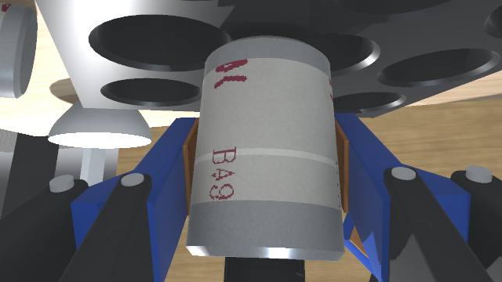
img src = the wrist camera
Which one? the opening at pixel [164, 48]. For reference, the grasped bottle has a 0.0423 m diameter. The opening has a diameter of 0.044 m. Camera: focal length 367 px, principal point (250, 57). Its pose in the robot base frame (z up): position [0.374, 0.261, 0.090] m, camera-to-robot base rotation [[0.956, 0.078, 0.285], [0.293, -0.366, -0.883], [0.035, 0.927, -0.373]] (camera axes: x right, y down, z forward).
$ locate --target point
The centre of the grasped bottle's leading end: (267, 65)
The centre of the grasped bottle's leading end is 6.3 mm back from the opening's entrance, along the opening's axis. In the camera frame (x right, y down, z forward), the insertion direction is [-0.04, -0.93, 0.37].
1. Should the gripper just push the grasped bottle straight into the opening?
Not yet. Tilt the grasped bottle's back end 5° right and 7° farther from the camera, pivoting on its leading end. Move the grasped bottle 35.0 mm left. Then guide it straight in.
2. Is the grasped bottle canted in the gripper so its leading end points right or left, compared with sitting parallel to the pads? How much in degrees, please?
right, 3°
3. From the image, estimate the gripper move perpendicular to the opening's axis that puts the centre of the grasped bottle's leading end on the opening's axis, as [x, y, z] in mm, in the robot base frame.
[-34.3, -7.1, 0.0]
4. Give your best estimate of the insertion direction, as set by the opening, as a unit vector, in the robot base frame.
[0.00, 0.00, -1.00]
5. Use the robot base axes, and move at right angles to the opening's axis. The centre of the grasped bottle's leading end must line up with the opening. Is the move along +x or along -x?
-x
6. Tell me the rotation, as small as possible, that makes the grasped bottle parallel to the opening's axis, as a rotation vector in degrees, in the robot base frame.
[6, 6, 0]
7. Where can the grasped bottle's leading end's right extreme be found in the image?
(321, 69)
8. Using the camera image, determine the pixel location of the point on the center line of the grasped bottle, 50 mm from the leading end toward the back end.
(265, 224)
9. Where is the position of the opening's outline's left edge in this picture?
(98, 48)
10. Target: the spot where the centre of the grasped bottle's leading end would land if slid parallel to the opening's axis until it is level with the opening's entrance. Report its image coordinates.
(266, 48)
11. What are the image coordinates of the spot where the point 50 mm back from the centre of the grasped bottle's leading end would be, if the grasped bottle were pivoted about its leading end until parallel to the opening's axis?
(276, 224)
